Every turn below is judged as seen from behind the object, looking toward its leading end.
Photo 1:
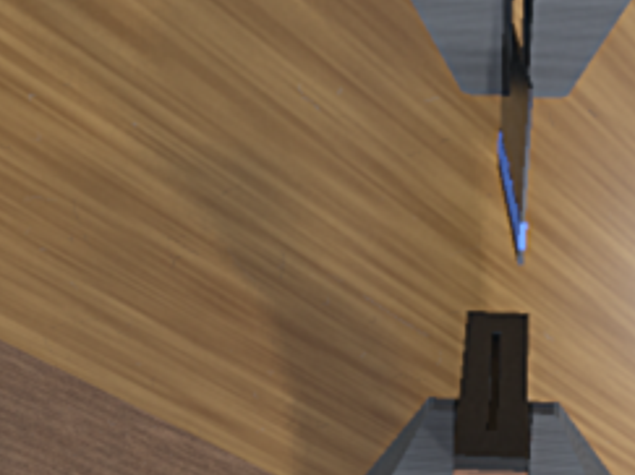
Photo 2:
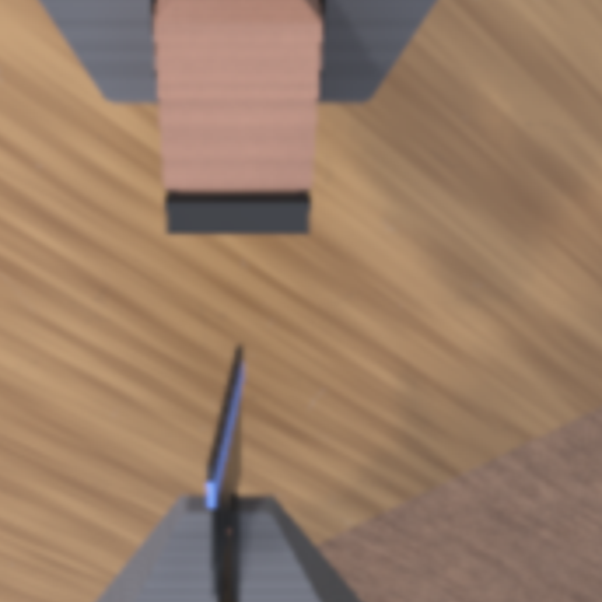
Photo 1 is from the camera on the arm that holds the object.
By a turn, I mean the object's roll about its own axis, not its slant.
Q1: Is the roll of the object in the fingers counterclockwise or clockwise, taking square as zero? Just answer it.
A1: Counterclockwise
